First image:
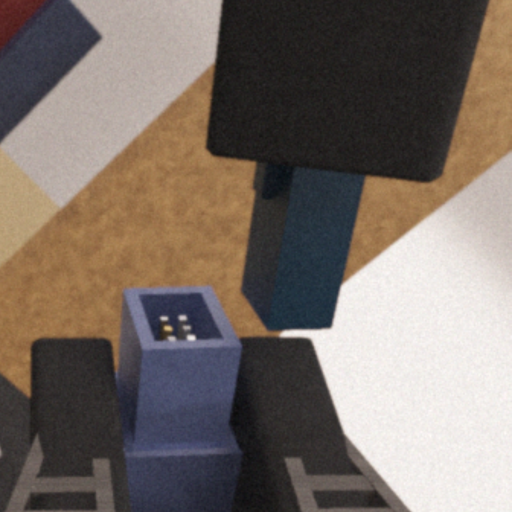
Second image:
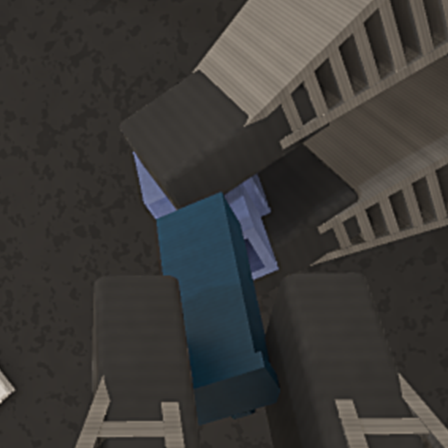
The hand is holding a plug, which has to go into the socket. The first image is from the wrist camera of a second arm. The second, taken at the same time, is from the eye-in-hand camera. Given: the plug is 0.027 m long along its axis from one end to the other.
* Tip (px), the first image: (283, 311)
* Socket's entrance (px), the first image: (178, 315)
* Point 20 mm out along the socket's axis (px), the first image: (201, 122)
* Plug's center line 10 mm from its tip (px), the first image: (300, 218)
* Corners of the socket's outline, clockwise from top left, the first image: (138, 294), (201, 292), (223, 338), (154, 341)
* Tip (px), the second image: (198, 219)
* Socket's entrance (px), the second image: (225, 266)
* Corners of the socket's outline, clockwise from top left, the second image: (184, 265), (247, 237), (265, 267), (204, 293)
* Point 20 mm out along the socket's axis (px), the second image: (258, 384)
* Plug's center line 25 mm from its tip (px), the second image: (225, 379)
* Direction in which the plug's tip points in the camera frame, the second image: [0.00, -0.75, 0.66]
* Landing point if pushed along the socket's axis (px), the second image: (197, 217)
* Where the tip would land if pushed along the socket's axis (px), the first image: (282, 315)

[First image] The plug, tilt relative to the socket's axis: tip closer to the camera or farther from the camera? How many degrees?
Closer, 4°

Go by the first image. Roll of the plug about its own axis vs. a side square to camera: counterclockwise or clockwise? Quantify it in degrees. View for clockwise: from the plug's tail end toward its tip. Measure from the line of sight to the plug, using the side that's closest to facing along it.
Counterclockwise, 23°

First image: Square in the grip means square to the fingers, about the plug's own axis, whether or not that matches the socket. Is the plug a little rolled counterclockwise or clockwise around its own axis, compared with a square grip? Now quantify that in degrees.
Counterclockwise, 30°
